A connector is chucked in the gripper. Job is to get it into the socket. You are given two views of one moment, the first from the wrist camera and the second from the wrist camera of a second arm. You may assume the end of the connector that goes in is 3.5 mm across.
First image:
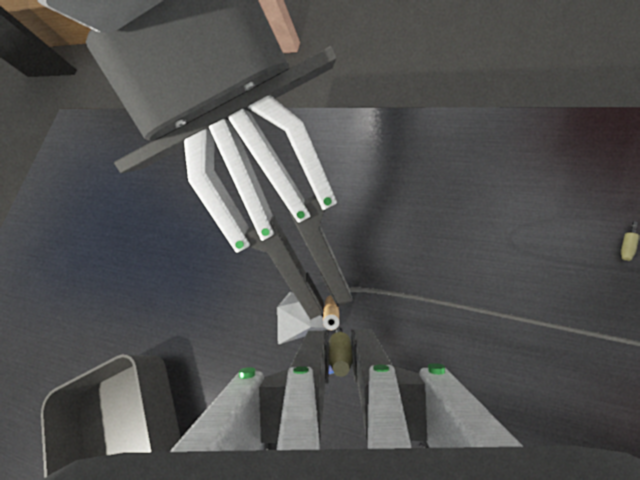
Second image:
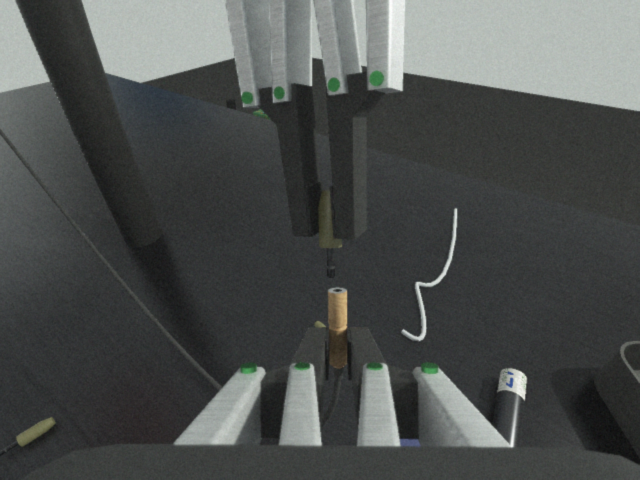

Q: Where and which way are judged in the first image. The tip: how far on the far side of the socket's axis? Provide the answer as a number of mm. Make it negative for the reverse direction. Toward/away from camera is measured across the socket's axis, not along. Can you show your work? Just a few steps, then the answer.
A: The first image: tip at [339, 330], socket at [331, 322]
The second image: tip at [331, 277], socket at [337, 290]
Let g be the gap along the axis, d the offset away from the first image's camera, and s the offset to the right in the first image
s ≈ 4.2 mm
In the first image it looks 3.8 mm out along the axis: 0.36 g + 0.93 d - 0.03 s = 3.8
In the second image it looks 5.8 mm out along the axis: 0.95 g + 0.28 d + 0.13 s = 5.8
Solving: g = 4.8 mm, d = 2.3 mm
Answer: 2.3

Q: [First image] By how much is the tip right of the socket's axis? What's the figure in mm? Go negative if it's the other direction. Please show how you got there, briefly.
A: Tip at [339, 330], socket at [331, 322]
Gap along the axis ≈ 4.9 mm
Pushed straight in, it lands at [339, 326]
Its miss has a component of 8.2 px right
Scale that way ≈ 1.97 px/mm
Offset = 8.2 / 1.97 = 4.2 mm
Answer: 4.2

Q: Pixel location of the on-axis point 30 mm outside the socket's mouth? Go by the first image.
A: [330, 348]

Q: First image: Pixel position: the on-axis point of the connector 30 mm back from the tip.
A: [340, 359]

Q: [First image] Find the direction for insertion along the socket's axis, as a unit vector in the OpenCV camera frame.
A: [0.03, -0.14, 0.99]

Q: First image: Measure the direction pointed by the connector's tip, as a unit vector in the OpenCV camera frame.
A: [0.03, -0.14, 0.99]

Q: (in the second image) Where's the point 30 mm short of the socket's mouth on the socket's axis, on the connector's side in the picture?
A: [336, 221]

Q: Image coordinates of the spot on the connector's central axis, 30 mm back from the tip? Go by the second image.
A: [330, 209]

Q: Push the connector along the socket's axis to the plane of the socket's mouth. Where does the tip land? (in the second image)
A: [331, 287]

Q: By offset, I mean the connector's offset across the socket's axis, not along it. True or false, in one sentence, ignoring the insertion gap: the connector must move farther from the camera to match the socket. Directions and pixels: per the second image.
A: False, it must not move farther from the camera.
